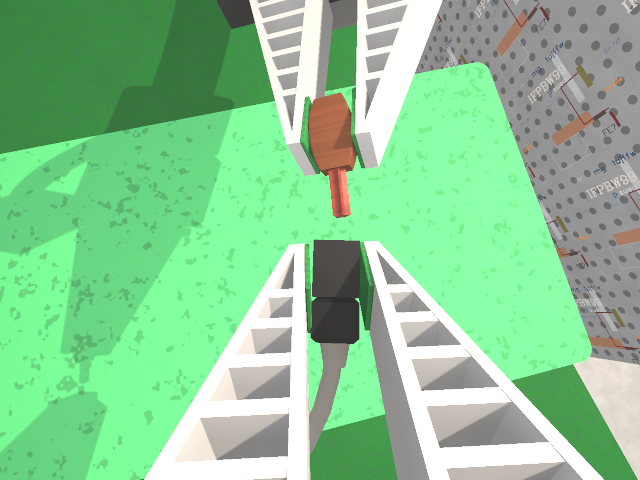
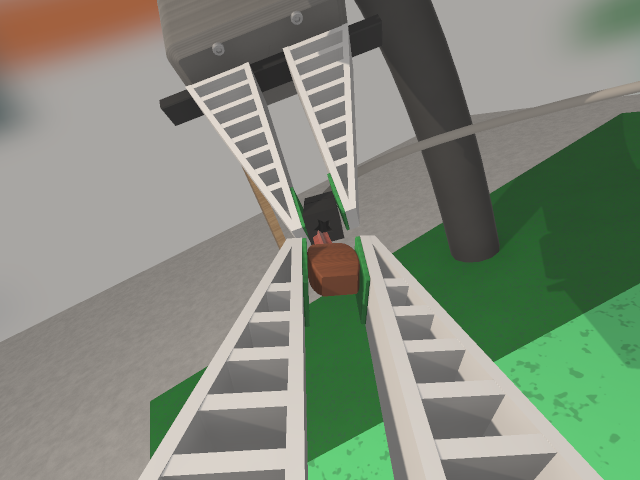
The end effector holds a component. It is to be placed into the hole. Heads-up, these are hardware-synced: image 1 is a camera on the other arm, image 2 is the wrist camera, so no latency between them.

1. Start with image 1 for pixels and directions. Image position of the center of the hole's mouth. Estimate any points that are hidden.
(336, 243)
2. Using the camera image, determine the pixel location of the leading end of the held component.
(341, 216)
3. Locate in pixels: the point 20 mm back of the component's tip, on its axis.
(334, 146)
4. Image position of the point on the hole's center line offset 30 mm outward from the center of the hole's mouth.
(338, 137)
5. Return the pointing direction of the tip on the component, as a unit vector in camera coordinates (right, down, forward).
[0.09, 0.98, -0.17]
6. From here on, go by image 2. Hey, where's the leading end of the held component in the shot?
(320, 236)
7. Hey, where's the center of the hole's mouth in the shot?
(323, 227)
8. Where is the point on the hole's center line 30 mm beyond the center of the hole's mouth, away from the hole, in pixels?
(326, 267)
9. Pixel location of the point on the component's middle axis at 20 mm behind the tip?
(330, 261)
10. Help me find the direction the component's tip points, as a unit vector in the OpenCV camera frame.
[-0.13, -0.33, 0.94]
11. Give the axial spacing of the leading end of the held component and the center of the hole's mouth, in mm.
7.4
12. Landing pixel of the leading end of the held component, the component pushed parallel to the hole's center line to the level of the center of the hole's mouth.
(320, 228)
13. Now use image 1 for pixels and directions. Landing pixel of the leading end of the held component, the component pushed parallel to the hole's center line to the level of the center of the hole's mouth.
(341, 243)
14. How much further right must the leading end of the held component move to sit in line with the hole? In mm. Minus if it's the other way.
-1.2
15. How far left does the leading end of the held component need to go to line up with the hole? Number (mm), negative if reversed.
1.2
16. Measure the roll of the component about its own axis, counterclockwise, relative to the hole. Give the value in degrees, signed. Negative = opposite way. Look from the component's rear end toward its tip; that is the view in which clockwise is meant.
-15
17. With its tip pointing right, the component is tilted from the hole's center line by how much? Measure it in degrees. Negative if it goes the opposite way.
7
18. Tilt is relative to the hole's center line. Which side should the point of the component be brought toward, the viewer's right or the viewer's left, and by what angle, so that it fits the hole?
The viewer's left, 7°
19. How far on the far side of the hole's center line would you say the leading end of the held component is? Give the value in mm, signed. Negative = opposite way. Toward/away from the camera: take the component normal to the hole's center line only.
0.1
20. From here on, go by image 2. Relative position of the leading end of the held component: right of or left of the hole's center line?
left
